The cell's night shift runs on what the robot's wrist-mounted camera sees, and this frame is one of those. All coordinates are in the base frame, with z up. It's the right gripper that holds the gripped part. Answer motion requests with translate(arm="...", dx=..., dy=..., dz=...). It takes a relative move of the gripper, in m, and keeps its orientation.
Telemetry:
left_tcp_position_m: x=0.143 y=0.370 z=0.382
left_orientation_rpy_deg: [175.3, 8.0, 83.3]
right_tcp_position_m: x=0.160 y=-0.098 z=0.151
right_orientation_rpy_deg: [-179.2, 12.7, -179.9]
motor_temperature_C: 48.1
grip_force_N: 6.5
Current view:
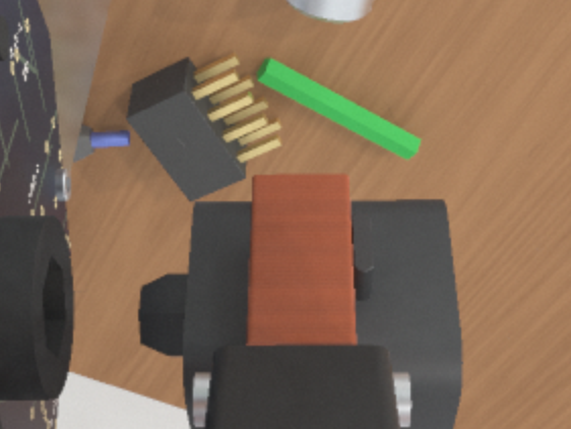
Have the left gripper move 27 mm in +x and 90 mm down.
translate(arm="left", dx=0.027, dy=0.000, dz=-0.090)
